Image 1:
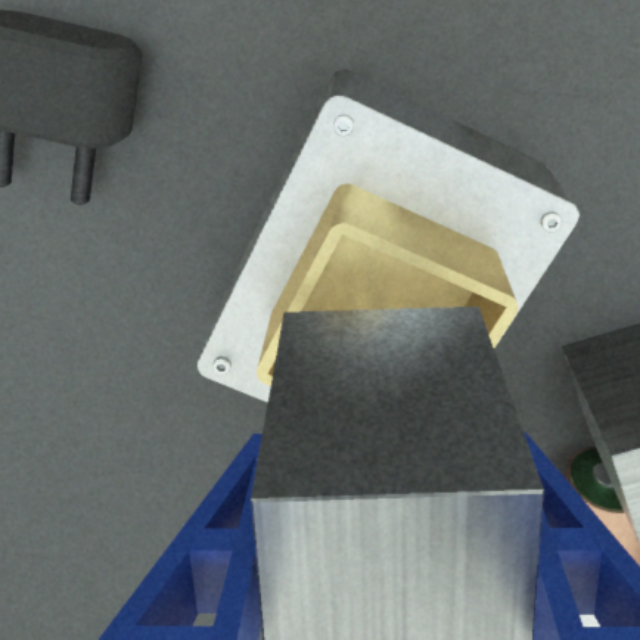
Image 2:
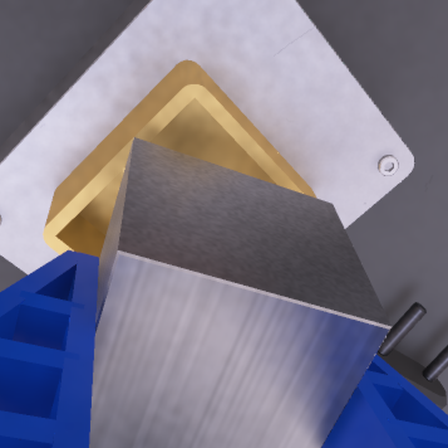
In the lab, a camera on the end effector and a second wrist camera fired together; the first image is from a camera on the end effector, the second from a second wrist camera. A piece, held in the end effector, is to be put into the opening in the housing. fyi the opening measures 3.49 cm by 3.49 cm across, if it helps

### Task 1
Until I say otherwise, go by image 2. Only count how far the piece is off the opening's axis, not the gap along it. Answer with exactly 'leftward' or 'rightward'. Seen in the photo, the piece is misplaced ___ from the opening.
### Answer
rightward
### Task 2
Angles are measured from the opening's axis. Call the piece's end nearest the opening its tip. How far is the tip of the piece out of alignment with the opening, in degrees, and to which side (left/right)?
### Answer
2.4 degrees, right
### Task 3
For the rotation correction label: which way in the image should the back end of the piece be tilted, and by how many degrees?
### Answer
Right, 2.4°
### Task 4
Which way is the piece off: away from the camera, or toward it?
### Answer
toward
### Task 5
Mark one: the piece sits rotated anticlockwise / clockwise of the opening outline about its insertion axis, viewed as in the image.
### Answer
anticlockwise
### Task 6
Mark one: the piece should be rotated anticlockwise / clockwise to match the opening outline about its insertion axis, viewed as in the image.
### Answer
clockwise
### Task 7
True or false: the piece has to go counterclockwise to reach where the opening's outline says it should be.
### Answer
False.
